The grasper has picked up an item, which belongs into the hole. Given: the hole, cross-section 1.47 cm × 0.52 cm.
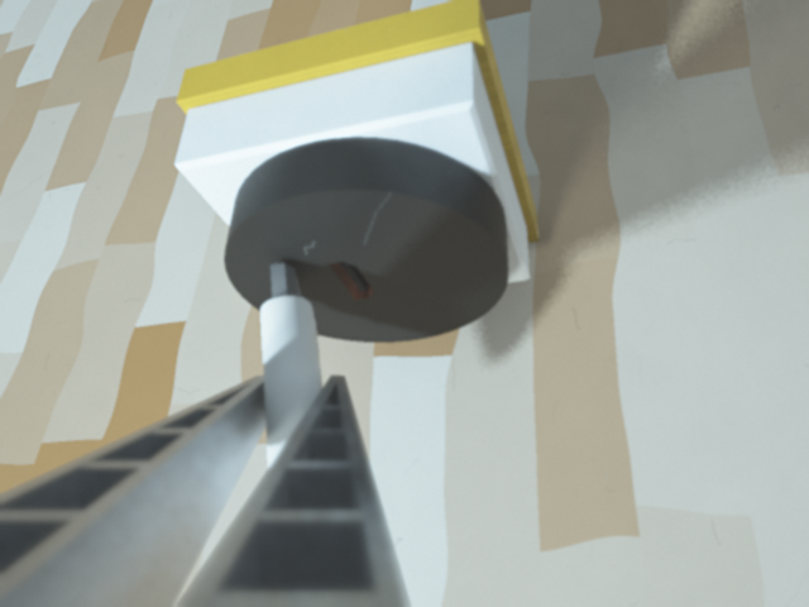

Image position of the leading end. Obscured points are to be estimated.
(287, 283)
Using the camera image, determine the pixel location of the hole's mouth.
(353, 280)
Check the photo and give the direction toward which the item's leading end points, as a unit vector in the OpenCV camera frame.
[-0.15, -0.82, 0.55]
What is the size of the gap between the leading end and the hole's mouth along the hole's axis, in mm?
2.1 mm
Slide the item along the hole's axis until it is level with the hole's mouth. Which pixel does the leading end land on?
(288, 274)
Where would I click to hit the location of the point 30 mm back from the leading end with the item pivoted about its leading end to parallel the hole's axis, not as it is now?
(268, 423)
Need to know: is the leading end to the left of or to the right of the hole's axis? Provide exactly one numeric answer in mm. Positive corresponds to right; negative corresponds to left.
-13.5
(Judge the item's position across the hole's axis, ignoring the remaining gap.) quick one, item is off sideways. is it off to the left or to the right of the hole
to the left
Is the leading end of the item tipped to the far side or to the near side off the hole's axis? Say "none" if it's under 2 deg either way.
Far side
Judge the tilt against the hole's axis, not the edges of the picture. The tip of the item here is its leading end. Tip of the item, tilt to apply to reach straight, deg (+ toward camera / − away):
5°
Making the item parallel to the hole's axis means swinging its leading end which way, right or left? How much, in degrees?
Right, 10 deg
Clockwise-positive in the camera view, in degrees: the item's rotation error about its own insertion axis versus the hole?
18°
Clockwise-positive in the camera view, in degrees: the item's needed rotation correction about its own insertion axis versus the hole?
-18°
